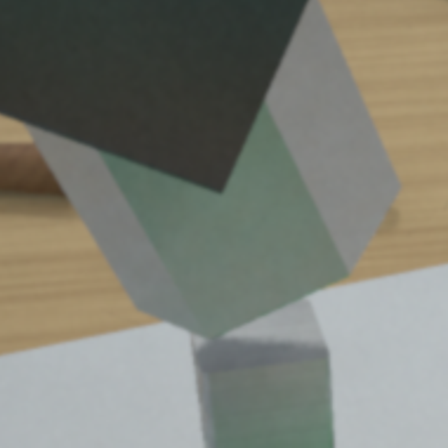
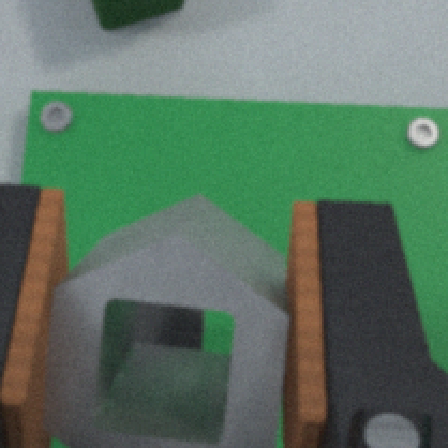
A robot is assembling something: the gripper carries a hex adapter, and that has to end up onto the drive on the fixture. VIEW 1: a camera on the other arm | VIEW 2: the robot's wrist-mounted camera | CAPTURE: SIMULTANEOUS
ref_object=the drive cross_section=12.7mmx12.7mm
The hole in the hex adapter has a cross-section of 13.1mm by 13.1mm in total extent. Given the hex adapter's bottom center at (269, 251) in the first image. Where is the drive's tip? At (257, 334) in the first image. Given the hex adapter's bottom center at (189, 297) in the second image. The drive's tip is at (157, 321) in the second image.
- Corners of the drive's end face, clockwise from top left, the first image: (186, 312), (309, 297), (331, 357), (201, 374)
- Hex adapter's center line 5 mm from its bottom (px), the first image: (245, 205)
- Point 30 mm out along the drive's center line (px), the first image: (228, 26)
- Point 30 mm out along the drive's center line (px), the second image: (149, 276)
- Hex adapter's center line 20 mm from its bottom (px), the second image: (177, 331)
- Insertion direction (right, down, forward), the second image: [0.01, 0.42, 0.91]
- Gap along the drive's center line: 11 mm
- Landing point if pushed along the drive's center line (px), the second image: (189, 312)
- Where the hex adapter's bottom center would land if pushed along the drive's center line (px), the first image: (277, 354)

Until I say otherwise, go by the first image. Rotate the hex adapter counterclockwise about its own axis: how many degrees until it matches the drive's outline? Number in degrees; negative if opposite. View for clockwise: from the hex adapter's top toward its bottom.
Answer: 4

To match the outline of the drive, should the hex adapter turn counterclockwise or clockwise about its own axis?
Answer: Counterclockwise

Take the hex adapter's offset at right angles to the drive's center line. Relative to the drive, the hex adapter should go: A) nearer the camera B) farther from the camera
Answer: B

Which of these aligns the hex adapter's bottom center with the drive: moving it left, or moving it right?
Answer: Left

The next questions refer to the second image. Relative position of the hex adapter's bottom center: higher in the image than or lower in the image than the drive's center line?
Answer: Higher

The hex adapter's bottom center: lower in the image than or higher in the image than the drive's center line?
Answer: Higher

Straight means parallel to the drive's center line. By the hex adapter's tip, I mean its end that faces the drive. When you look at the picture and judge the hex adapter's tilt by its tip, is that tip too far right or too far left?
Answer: The tip is too far right.

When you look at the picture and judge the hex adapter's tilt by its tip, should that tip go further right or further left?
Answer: The tip should go further left.
